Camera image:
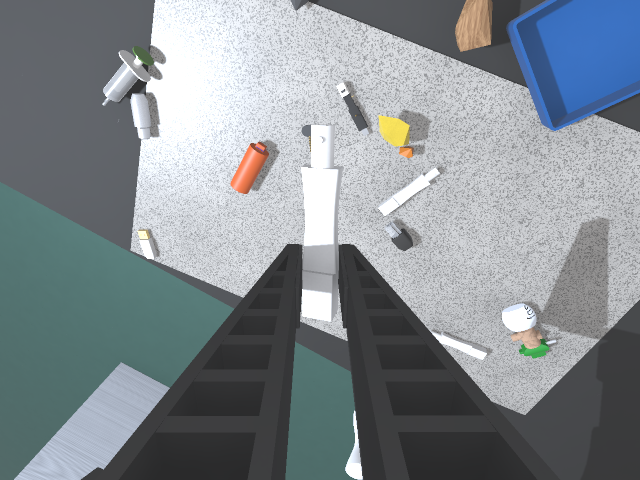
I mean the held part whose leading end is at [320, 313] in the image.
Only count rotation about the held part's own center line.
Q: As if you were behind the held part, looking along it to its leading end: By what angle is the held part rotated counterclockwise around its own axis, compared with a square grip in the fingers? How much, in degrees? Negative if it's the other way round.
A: -18
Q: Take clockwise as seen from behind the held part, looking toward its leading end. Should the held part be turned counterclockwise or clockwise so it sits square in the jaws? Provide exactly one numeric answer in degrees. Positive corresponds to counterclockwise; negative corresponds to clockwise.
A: 18
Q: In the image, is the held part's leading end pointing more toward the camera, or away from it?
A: away
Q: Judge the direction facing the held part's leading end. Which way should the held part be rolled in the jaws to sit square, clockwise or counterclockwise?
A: clockwise
